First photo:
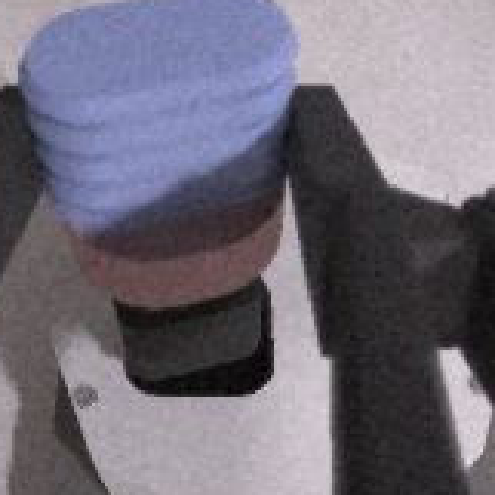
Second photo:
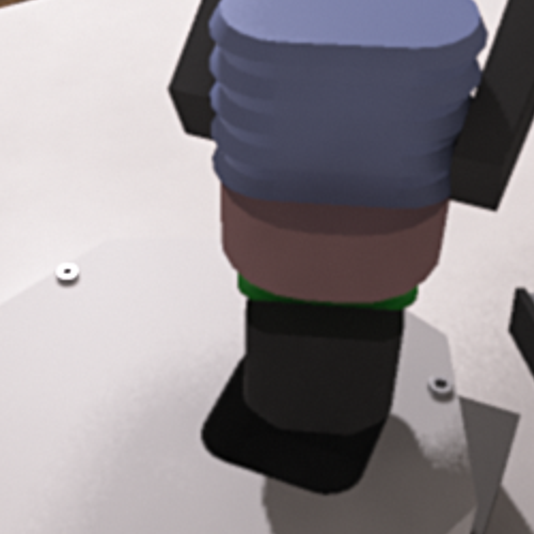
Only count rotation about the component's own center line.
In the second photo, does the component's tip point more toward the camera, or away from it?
away
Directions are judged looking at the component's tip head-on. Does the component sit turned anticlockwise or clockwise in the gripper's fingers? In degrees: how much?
clockwise, 17 deg
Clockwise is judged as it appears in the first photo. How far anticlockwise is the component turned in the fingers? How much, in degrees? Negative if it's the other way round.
+17
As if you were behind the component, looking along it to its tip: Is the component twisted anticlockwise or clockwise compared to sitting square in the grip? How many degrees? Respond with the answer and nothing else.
anticlockwise, 17 deg
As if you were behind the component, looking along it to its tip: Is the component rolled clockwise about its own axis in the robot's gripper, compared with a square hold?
no
